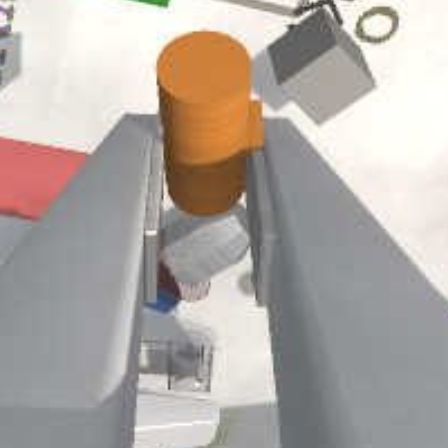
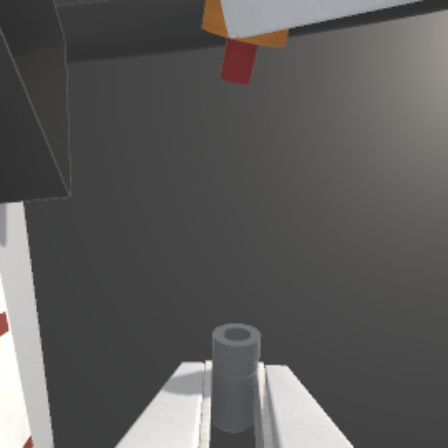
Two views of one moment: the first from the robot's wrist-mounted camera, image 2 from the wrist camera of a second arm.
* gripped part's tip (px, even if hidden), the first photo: (205, 201)
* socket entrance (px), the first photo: (190, 348)
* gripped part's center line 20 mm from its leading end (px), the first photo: (204, 142)
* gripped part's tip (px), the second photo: (234, 80)
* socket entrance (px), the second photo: (236, 334)
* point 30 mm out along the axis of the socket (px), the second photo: (244, 198)
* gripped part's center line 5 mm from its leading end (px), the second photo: (241, 48)
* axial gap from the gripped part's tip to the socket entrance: 50.3 mm
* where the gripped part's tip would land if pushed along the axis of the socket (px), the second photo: (224, 330)
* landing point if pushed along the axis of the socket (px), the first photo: (197, 338)
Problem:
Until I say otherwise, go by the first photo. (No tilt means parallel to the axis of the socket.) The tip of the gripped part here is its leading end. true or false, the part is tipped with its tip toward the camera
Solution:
false
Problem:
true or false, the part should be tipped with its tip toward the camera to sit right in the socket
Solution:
true
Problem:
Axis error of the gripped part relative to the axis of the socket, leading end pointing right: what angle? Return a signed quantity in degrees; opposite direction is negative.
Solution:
2
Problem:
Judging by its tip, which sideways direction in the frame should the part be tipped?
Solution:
Left
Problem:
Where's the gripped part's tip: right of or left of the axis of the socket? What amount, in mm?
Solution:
1.5 mm right
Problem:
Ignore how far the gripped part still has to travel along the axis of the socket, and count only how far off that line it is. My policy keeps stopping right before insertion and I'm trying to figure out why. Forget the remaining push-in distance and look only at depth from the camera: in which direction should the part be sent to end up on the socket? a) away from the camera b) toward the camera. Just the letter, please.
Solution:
b
